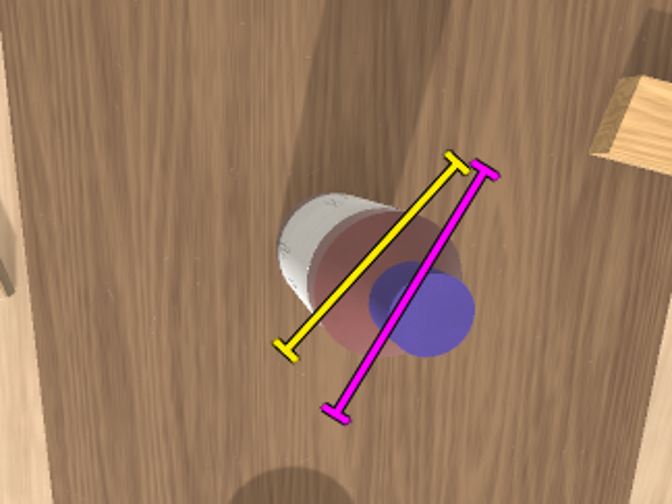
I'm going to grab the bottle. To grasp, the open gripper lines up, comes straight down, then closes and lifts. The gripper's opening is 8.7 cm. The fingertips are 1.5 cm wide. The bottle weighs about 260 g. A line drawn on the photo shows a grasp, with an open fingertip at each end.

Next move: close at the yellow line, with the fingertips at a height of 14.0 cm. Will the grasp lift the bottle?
No.
